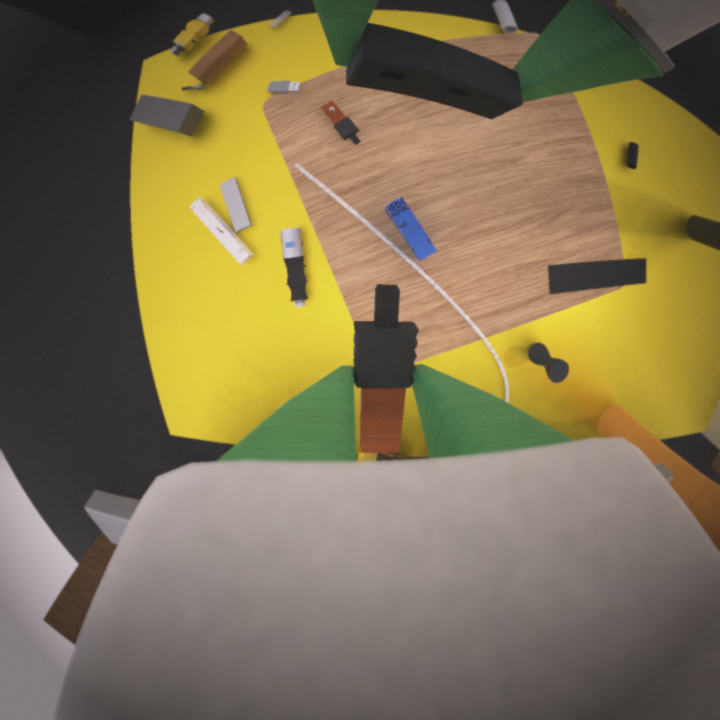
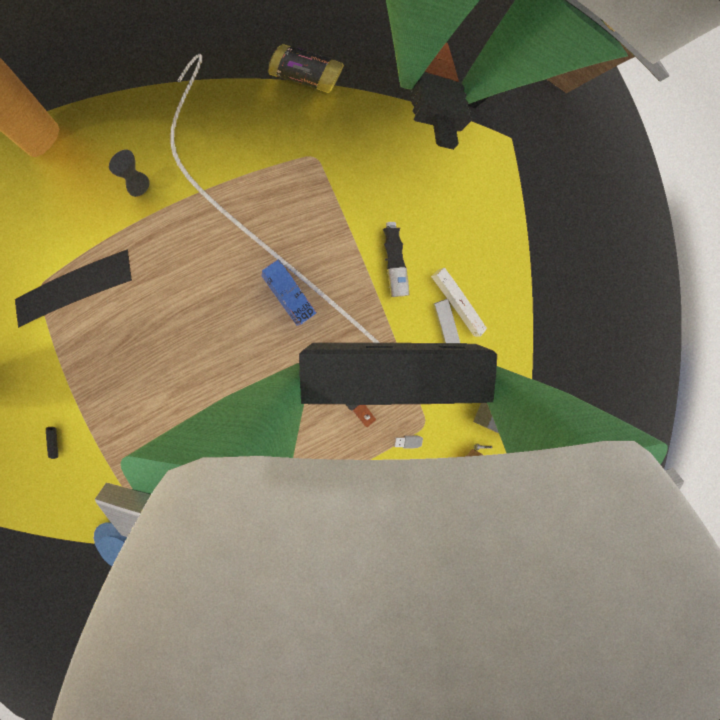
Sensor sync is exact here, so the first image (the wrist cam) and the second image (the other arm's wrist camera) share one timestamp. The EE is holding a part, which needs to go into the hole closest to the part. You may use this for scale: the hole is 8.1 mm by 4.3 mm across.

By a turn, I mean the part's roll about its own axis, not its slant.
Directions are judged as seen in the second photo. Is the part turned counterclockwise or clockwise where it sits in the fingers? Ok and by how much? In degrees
0.0°
